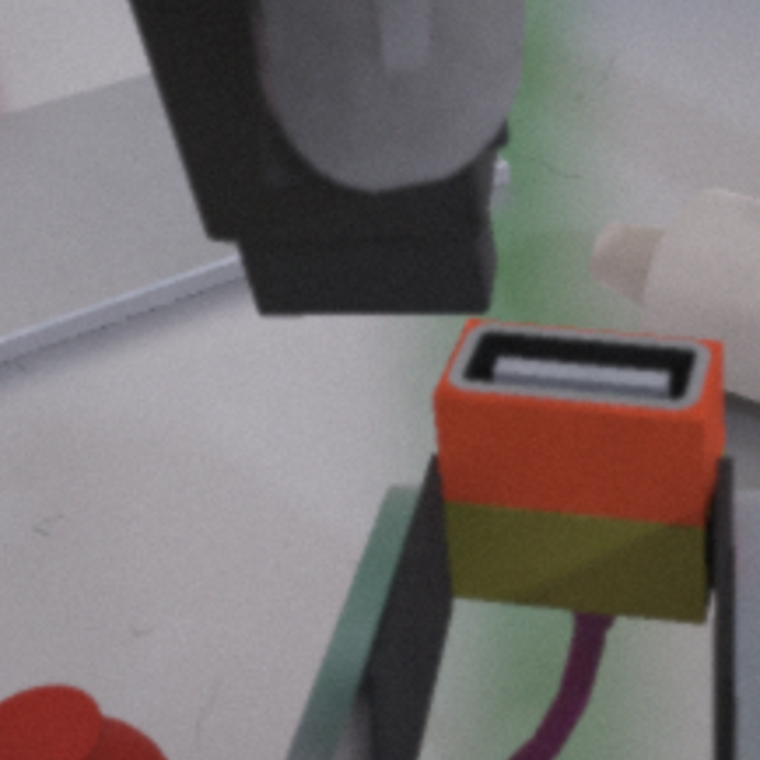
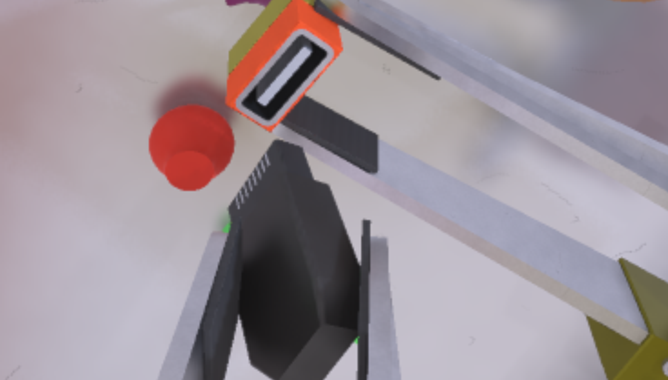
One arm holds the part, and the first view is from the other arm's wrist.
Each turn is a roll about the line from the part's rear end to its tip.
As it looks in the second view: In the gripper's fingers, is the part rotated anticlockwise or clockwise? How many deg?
clockwise, 32.6°
